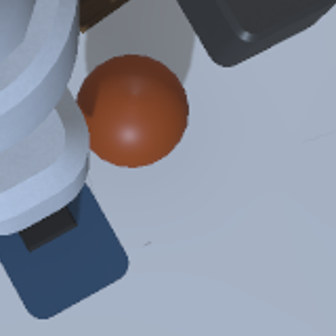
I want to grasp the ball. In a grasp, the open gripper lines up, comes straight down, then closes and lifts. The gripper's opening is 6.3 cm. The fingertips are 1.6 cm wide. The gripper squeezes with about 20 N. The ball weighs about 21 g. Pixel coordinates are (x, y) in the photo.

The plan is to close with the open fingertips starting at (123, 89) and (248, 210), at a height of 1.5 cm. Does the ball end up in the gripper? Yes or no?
No
